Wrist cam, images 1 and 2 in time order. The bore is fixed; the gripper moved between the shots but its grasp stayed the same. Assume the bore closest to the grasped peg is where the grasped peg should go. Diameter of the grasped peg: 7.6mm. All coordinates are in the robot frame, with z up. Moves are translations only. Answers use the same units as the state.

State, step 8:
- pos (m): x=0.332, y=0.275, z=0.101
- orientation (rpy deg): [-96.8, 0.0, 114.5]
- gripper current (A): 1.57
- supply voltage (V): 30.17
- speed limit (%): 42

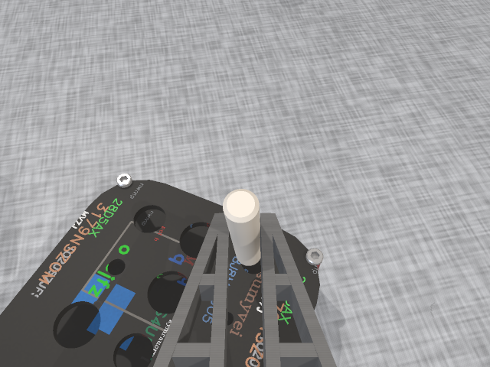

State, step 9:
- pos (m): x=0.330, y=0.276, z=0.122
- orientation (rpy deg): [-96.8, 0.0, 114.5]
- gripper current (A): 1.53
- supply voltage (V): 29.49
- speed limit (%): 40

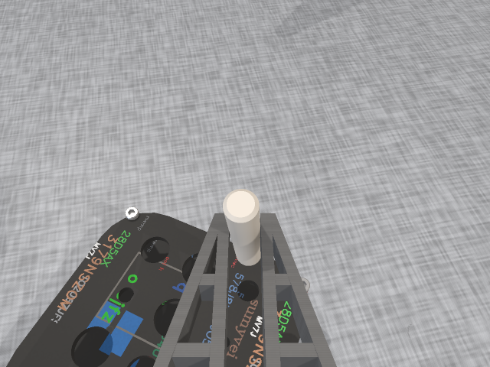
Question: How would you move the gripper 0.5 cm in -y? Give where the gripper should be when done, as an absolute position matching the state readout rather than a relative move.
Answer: x=0.330, y=0.271, z=0.122

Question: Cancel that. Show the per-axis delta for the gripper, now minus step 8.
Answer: x=-0.002, y=0.001, z=0.021
